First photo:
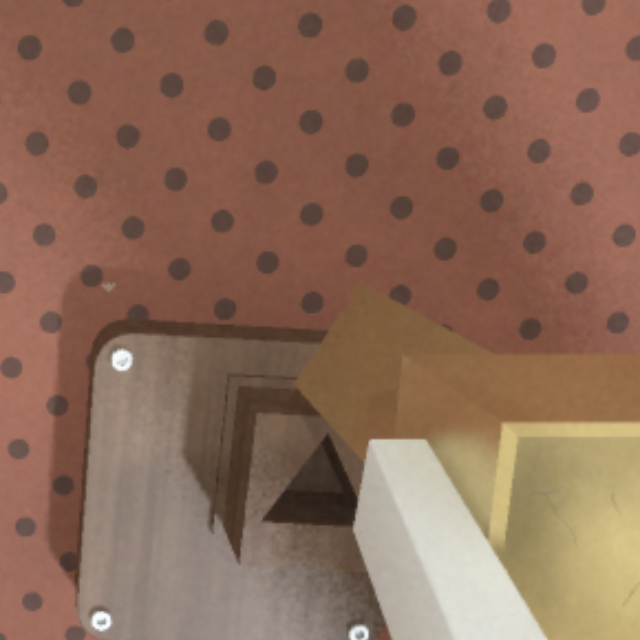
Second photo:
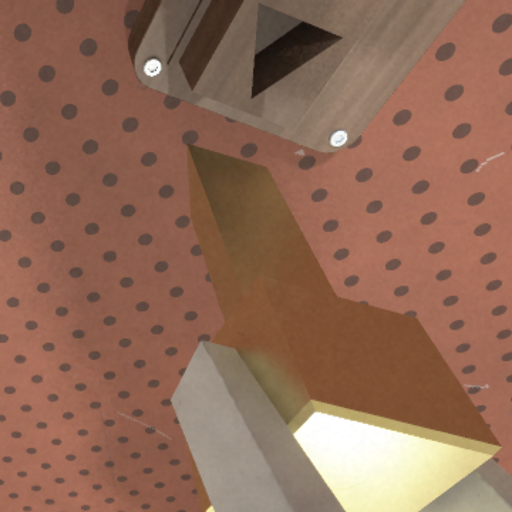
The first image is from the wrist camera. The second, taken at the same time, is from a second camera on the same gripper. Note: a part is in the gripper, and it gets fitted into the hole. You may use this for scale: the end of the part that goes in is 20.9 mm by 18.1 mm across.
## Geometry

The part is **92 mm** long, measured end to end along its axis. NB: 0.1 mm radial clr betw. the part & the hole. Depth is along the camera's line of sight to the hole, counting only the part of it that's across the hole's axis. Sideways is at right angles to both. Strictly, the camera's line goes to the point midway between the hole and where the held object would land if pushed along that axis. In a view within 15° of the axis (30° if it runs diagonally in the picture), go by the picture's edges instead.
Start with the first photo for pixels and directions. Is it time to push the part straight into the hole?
No. Turn the part 3° clockwise, as seen from its back end. Move the part 0.0023 m left and 0.0296 m down in the image. Then guide it straight in.
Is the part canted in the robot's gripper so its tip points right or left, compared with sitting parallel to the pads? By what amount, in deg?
0°
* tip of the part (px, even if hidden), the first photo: x=353, y=349
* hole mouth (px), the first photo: x=319, y=494
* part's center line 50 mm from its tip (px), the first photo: x=464, y=435
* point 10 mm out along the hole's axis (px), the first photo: x=333, y=514
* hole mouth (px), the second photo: x=283, y=48
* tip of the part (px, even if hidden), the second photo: x=213, y=175
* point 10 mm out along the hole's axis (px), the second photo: x=296, y=64
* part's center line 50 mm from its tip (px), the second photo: x=266, y=304
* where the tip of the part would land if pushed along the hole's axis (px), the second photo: x=208, y=162
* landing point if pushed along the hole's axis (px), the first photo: x=343, y=341
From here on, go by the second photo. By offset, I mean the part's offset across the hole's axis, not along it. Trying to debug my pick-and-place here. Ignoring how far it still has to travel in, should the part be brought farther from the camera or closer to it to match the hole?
Closer
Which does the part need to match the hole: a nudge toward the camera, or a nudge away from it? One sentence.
It needs a nudge toward the camera.
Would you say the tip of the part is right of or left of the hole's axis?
left
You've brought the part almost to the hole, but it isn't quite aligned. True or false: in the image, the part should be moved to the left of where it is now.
False
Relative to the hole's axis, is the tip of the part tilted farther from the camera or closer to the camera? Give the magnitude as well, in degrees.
0°
